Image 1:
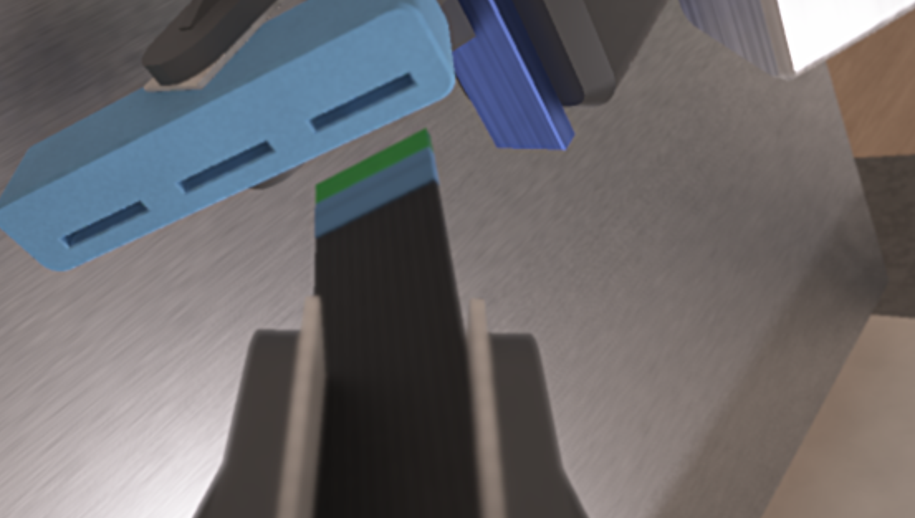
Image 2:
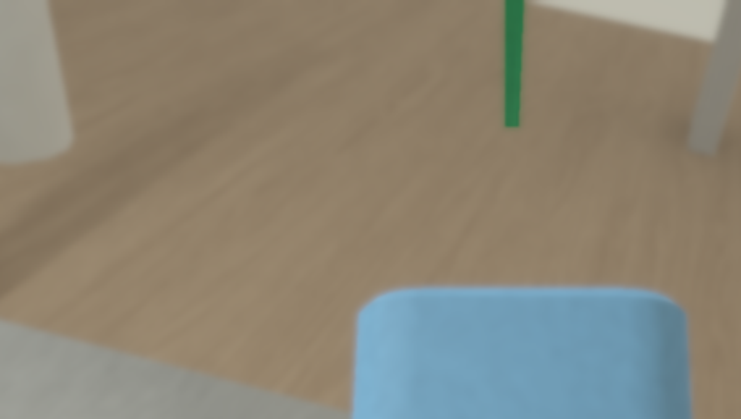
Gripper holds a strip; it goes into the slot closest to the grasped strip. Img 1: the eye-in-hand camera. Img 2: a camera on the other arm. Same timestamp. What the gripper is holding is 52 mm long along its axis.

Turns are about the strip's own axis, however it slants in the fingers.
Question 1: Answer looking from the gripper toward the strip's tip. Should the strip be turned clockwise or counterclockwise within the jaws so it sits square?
Clockwise
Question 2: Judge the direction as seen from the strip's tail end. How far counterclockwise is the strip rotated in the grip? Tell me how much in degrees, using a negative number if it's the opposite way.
30.3
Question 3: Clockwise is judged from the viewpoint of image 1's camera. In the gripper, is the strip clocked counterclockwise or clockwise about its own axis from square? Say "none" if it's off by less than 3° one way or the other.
Counterclockwise
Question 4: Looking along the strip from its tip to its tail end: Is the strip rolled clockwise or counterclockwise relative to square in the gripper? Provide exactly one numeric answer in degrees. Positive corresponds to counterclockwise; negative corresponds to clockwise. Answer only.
-30.3
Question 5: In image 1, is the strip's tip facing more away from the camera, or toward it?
Away
